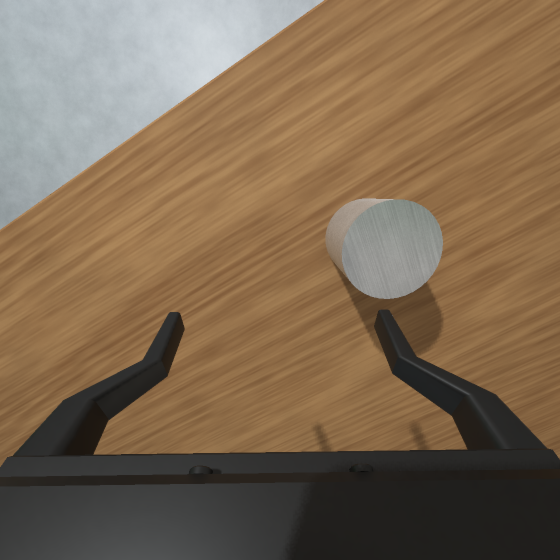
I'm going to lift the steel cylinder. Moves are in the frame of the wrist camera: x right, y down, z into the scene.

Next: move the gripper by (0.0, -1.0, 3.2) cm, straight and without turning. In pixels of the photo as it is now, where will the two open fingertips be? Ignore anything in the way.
(203, 293) and (354, 292)

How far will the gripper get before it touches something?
All the way

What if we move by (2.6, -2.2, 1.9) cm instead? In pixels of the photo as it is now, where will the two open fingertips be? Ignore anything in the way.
(250, 270) and (416, 268)

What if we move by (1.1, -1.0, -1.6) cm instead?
(197, 300) and (422, 297)
